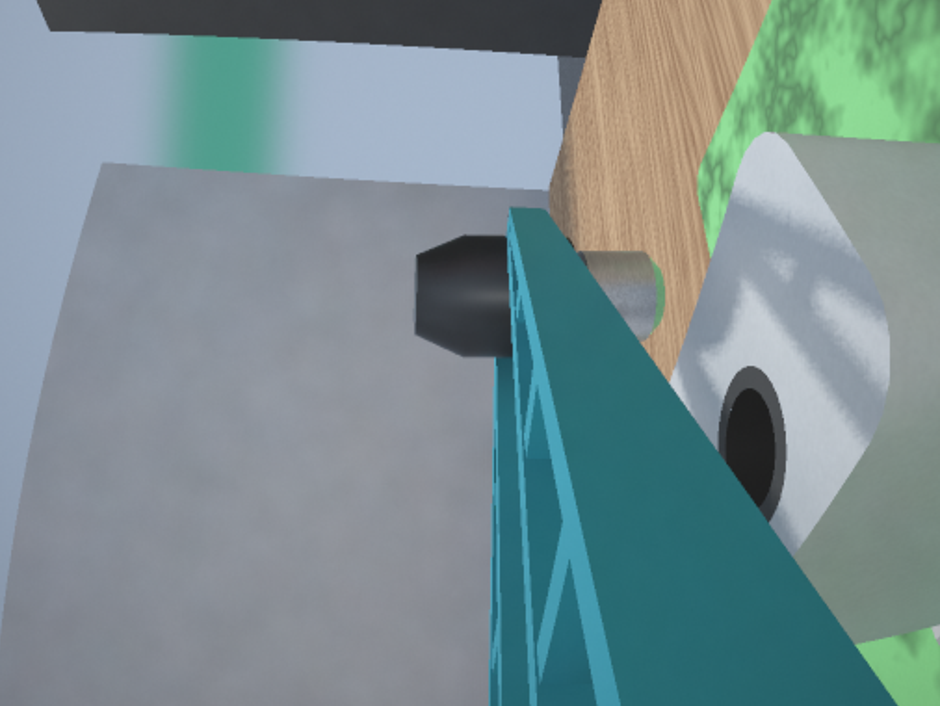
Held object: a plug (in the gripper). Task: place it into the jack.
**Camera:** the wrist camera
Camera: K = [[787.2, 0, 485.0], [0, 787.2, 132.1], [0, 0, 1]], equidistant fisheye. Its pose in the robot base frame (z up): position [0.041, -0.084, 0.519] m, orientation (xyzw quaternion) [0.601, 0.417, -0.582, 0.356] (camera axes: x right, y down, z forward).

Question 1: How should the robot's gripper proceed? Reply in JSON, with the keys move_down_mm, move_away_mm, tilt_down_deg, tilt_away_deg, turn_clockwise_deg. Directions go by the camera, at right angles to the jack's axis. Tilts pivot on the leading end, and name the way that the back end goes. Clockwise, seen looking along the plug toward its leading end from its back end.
{"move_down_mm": 20.5, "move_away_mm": -31.4, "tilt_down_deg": -2, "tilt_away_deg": 2, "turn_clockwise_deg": 0}

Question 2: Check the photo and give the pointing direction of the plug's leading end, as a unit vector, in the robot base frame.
[-0.04, -0.03, -1.00]

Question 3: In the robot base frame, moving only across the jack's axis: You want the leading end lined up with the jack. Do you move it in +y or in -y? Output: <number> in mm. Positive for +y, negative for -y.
29

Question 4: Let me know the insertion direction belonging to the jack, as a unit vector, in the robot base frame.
[0.00, 0.00, -1.00]

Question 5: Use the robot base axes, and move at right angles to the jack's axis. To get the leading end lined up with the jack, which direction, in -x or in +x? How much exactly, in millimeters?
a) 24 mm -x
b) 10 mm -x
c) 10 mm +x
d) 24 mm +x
d
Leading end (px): (654, 296)
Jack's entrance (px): (749, 449)
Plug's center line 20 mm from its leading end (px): (525, 296)
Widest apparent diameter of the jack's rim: 122 px
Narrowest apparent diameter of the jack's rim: 50 px
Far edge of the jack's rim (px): (725, 444)
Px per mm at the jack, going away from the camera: 3.6
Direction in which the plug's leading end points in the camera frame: [0.99, 0.04, 0.11]
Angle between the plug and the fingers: 86°
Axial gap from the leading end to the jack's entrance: 2 mm
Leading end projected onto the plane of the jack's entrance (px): (667, 296)
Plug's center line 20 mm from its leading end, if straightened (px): (525, 292)
